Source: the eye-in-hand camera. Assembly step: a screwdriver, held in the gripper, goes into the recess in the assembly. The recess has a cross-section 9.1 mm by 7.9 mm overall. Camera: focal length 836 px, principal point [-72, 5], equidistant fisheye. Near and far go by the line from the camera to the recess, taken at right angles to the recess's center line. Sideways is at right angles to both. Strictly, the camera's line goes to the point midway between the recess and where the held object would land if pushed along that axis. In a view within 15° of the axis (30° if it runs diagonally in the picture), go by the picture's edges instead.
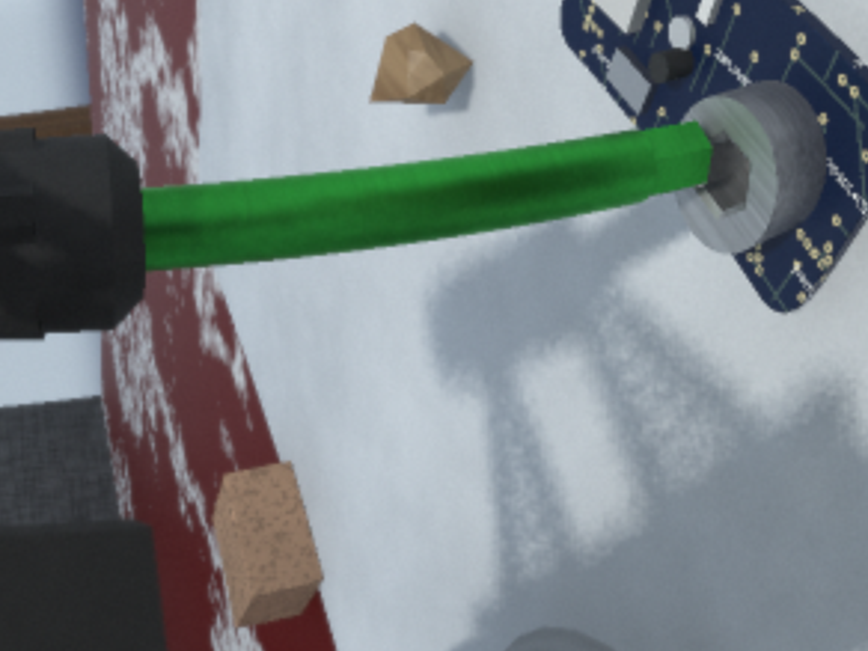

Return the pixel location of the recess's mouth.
[721, 176]
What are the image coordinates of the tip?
[694, 154]
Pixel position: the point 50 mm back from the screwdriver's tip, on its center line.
[323, 213]
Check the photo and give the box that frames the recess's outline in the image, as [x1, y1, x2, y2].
[699, 139, 745, 211]
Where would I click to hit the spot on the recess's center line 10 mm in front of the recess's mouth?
[668, 195]
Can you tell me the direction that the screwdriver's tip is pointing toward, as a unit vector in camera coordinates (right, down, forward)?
[0.98, -0.07, -0.18]
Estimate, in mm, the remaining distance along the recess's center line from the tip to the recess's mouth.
1.9 mm
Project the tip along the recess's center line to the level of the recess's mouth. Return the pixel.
[704, 151]
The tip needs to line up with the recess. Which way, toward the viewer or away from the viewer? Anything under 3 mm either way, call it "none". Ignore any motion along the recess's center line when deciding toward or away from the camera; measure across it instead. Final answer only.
none
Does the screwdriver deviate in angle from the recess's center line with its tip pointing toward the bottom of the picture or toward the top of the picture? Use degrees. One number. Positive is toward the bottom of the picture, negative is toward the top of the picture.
5
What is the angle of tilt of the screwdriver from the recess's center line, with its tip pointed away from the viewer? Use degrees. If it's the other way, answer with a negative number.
-4
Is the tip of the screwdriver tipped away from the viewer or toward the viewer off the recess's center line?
toward
